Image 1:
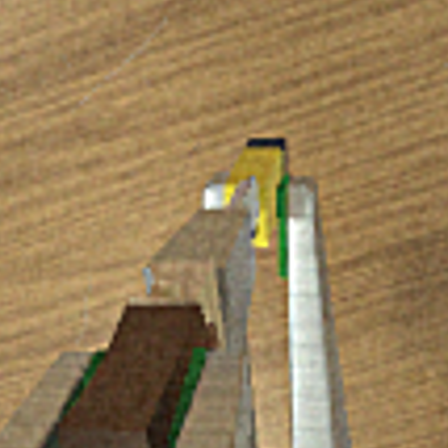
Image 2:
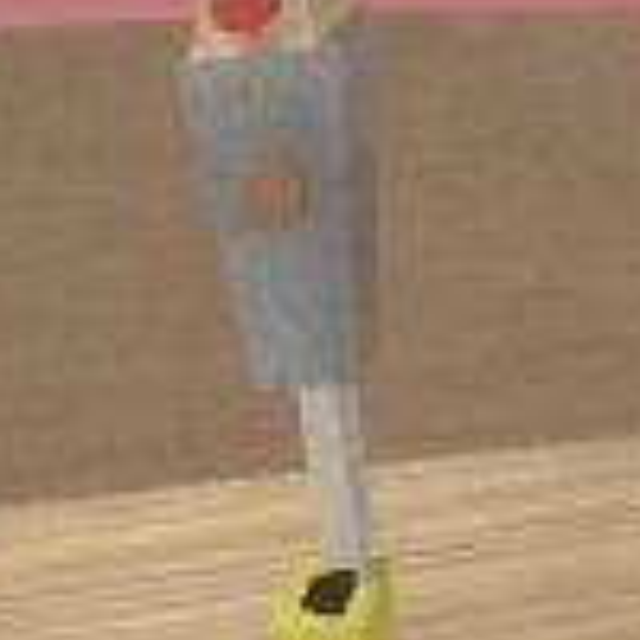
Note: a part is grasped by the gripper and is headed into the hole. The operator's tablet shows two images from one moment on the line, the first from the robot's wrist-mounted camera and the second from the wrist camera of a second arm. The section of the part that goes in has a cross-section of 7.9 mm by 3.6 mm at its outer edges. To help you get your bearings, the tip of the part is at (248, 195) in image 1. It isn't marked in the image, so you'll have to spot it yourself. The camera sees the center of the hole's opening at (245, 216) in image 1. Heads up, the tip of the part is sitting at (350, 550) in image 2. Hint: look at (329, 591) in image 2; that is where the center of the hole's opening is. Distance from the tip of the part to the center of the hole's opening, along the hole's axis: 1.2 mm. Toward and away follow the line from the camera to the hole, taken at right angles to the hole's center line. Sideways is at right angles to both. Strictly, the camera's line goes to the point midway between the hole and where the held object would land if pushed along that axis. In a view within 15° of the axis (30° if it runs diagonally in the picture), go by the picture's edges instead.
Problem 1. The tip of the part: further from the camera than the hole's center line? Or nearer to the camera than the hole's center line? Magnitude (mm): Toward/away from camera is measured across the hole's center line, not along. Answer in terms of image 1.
5 mm nearer
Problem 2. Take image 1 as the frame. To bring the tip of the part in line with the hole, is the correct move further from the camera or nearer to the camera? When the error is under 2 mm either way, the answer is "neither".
Further
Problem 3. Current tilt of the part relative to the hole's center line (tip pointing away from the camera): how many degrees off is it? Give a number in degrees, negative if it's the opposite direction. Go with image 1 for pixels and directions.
0
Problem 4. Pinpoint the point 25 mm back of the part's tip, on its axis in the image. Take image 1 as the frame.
(218, 260)
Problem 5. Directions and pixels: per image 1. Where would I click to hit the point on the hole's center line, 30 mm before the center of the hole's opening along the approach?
(208, 297)
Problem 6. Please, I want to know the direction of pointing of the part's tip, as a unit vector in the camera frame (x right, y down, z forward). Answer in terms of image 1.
[0.04, -0.37, 0.93]
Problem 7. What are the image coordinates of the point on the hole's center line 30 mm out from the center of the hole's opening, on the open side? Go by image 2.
(272, 237)
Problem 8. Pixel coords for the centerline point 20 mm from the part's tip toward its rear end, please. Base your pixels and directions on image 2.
(315, 325)
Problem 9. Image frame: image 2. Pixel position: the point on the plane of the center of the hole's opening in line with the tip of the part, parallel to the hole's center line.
(352, 563)
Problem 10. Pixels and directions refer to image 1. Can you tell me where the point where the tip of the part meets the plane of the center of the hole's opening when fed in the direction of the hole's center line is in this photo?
(250, 193)
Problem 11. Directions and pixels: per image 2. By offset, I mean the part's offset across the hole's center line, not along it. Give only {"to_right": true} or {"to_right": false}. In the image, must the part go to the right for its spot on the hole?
{"to_right": false}
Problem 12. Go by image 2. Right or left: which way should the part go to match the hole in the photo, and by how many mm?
Left, 2 mm
